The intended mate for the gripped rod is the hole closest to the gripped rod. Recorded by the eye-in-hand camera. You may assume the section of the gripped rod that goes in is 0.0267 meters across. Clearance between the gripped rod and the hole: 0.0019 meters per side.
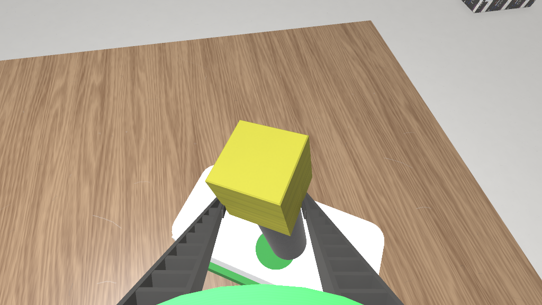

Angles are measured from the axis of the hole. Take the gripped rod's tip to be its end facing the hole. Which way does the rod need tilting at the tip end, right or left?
Left

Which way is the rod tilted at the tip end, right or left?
Right

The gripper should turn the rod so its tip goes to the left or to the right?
So the tip goes to the left.

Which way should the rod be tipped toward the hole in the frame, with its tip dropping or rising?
rising

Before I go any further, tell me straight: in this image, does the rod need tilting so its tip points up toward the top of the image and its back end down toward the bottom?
Yes

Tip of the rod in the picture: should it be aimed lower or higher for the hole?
higher

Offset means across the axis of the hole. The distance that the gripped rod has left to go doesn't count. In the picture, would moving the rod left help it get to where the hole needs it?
Yes

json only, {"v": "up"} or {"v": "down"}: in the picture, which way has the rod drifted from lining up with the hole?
{"v": "up"}
